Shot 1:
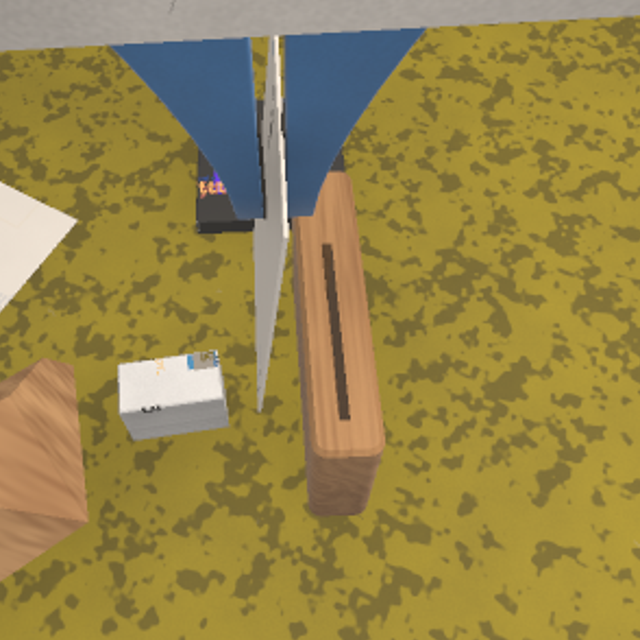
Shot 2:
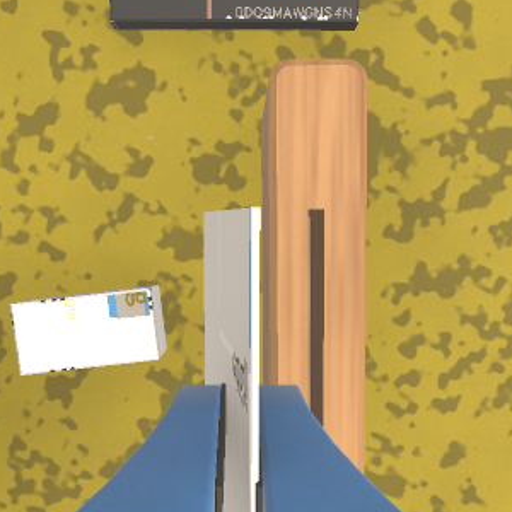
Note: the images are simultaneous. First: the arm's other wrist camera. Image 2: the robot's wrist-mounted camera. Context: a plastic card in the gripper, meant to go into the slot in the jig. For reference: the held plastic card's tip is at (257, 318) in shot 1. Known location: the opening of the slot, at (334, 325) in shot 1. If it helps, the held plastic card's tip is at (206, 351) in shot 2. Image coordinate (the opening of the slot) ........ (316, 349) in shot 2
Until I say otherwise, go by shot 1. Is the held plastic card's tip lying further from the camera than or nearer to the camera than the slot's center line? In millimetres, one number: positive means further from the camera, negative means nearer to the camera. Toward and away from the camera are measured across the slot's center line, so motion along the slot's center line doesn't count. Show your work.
Leading end at (257, 318), slot at (334, 325)
Gap along the axis ≈ 6.1 mm
Pushed straight in, it lands at (258, 328)
Its miss has a component of 2.6 px nearer to the camera
Scale that way ≈ 3.13 px/mm
Offset = 2.6 / 3.13 = 0.8 mm
=> -0.8

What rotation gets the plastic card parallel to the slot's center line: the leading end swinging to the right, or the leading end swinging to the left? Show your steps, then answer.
Leading end at (257, 318)
50 mm back along its center line: (267, 219)
If it were straight, that would be at (246, 212)
The difference has a component of 21.2 px to the right
At about 4.49 px/mm, that's 21.2 / 4.49 = 4.7 mm
Its back end leans asin(4.7 / 50) = 5° that way, so its leading end points to the left
=> right

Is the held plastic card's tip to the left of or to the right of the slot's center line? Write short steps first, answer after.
Leading end at (257, 318), slot at (334, 325)
Gap along the axis ≈ 6.1 mm
Pushed straight in, it lands at (258, 328)
Its miss has a component of 76.9 px to the left
Scale that way ≈ 3.5 px/mm
Offset = 76.9 / 3.5 = 22.0 mm
=> left

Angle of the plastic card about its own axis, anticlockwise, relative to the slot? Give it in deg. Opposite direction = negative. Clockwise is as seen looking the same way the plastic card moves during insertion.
-1
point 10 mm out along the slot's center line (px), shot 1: (336, 308)
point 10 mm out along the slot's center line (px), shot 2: (320, 354)
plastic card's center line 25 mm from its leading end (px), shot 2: (215, 372)
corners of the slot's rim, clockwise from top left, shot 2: (308, 209), (323, 209), (323, 485), (308, 485)
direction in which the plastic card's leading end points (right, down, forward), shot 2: [-0.09, -0.17, 0.98]
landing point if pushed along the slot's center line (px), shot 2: (207, 348)

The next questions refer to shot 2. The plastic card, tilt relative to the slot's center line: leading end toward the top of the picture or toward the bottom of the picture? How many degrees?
up, 2°
